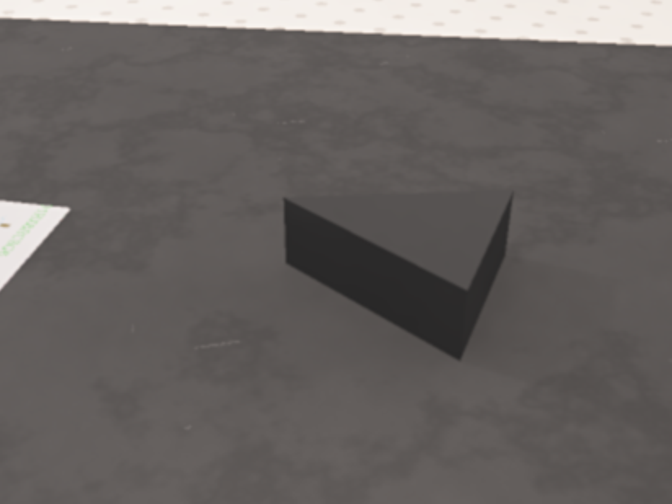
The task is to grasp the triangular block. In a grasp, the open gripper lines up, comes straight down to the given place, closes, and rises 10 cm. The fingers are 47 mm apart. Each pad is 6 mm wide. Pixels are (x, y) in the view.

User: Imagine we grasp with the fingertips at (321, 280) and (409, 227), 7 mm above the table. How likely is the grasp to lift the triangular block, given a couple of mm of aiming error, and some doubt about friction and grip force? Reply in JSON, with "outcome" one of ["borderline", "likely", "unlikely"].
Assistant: {"outcome": "borderline"}
